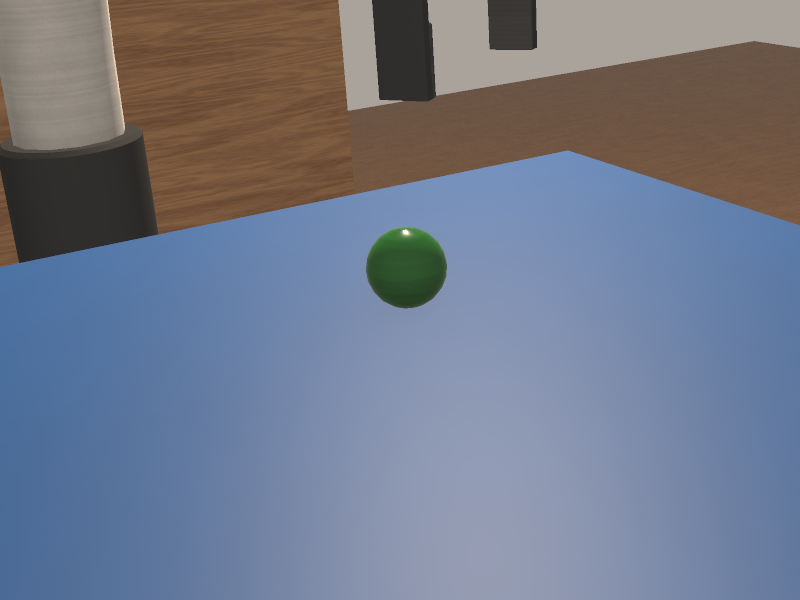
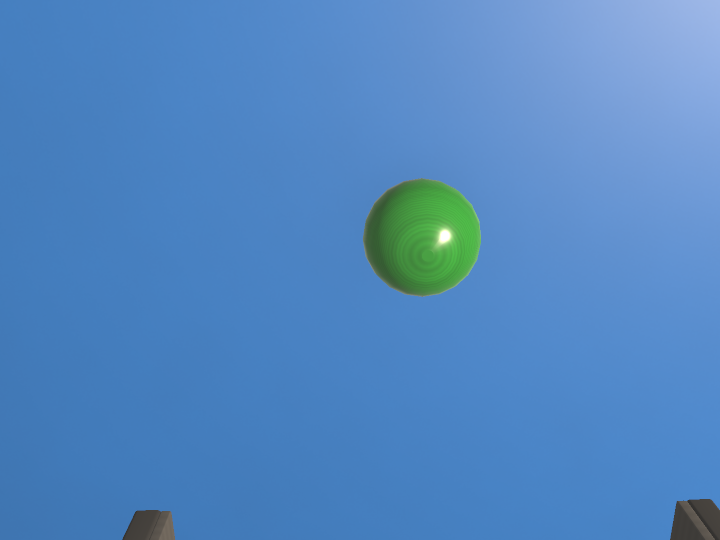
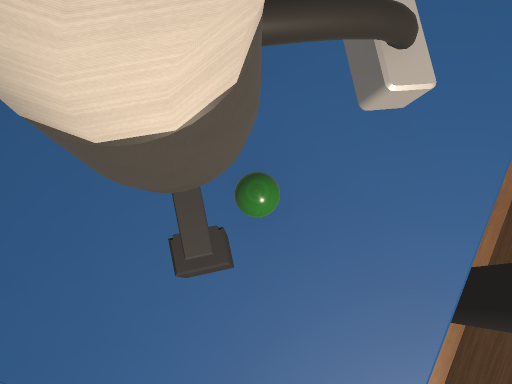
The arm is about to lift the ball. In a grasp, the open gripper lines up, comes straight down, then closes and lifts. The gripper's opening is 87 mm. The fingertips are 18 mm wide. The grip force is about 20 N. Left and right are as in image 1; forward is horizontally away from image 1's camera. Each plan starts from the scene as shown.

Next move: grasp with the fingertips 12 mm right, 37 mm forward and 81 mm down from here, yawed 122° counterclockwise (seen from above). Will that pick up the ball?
No.

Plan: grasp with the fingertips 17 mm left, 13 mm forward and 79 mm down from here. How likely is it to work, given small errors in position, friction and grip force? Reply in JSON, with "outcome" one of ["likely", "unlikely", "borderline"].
{"outcome": "likely"}

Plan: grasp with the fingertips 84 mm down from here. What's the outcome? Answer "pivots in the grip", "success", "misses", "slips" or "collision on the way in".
misses

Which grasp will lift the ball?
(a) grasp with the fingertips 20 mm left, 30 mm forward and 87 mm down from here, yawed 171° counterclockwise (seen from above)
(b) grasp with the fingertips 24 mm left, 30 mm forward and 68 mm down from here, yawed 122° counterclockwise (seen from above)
(a)

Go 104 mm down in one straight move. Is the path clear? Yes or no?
No
